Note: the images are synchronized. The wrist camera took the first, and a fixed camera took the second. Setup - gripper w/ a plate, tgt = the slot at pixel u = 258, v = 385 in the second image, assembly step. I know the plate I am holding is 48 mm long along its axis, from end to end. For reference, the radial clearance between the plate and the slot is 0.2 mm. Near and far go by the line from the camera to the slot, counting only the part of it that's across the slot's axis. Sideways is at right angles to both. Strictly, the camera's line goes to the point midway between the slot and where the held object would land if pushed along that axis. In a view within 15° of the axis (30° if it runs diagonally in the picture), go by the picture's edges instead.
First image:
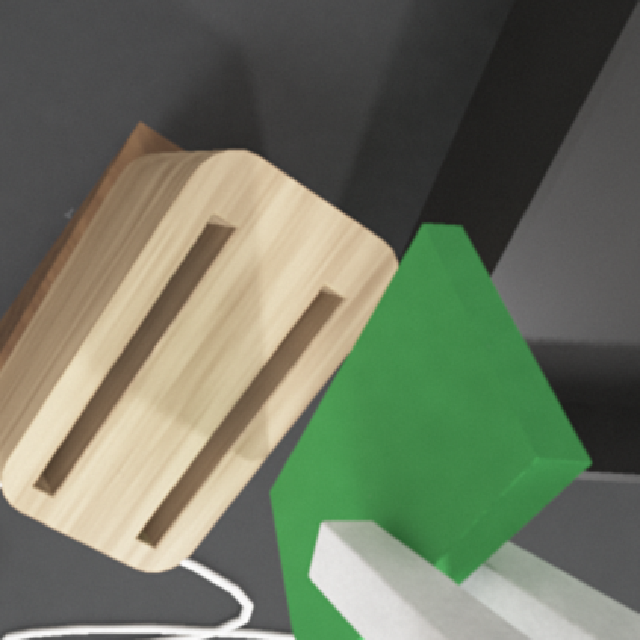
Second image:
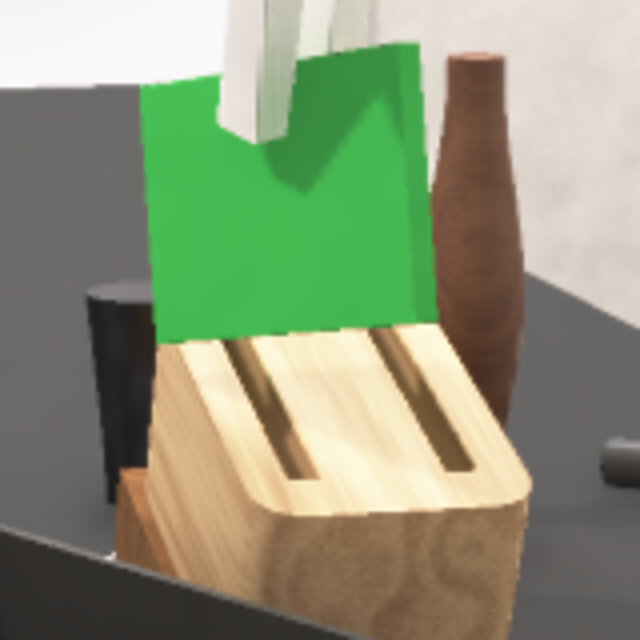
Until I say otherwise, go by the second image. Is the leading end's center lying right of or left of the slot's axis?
Right

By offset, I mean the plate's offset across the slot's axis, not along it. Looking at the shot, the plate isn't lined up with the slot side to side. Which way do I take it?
Left

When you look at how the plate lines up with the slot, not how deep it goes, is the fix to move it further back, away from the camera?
Yes

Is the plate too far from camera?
No

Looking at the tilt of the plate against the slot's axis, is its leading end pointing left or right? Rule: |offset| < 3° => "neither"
Right

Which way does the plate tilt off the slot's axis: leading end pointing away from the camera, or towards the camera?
Towards

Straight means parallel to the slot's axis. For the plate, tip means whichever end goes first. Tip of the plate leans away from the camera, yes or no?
No

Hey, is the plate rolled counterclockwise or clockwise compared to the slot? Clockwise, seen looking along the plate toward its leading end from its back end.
Counterclockwise

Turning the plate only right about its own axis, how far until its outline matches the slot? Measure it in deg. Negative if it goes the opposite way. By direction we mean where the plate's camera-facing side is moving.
-29
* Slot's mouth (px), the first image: [234, 425]
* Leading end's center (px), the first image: [347, 384]
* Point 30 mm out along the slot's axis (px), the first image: [309, 481]
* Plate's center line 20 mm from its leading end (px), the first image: [370, 464]
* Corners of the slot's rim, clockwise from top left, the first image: [325, 284], [346, 298], [155, 547], [136, 537]
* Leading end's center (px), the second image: [291, 334]
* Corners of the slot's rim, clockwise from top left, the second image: [202, 301], [230, 299], [320, 477], [288, 479]
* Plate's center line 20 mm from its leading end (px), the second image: [283, 222]
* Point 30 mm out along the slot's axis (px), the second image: [272, 241]
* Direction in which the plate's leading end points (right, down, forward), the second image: [0.07, 1.00, 0.02]
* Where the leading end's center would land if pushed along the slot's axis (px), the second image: [280, 434]
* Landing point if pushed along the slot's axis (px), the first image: [288, 356]
